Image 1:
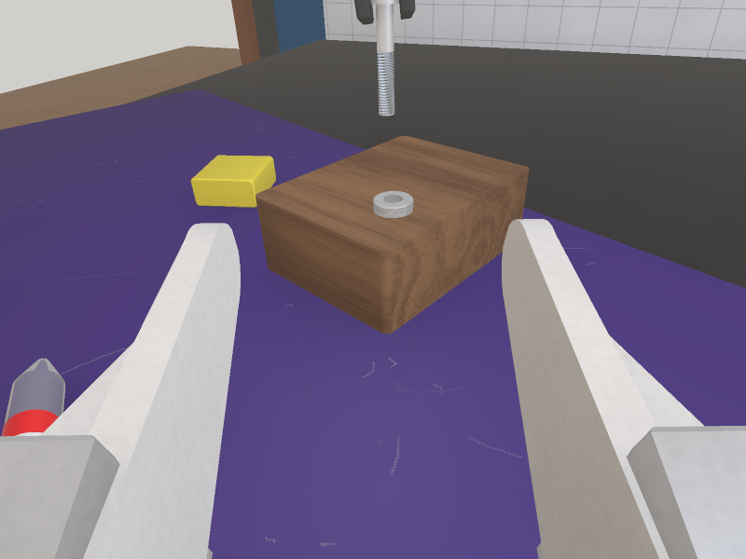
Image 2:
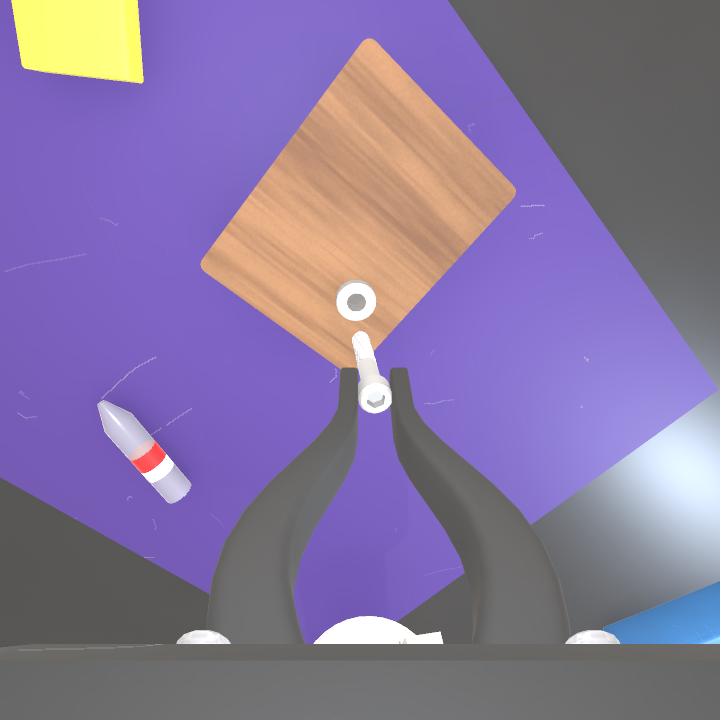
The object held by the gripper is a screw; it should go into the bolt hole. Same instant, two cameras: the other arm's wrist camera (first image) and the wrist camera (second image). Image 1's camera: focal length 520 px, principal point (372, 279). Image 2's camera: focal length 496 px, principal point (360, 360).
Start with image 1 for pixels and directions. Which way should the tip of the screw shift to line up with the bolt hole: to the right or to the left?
right
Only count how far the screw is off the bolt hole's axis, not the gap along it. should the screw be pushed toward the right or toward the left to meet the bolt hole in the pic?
toward the right
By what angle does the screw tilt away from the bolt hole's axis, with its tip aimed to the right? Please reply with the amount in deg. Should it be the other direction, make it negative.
0
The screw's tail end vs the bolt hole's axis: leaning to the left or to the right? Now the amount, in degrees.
0°
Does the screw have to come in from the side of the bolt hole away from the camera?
No
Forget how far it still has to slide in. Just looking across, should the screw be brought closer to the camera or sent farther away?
farther away
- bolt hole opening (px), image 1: (393, 198)
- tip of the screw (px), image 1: (386, 113)
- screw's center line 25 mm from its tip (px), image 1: (384, 22)
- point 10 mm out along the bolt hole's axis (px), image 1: (392, 170)
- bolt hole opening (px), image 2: (356, 302)
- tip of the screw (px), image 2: (360, 339)
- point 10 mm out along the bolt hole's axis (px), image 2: (359, 312)
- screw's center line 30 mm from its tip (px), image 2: (373, 389)
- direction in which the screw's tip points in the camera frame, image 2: [-0.10, -0.43, 0.90]
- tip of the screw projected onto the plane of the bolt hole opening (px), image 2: (352, 306)
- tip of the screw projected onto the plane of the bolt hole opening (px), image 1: (388, 200)
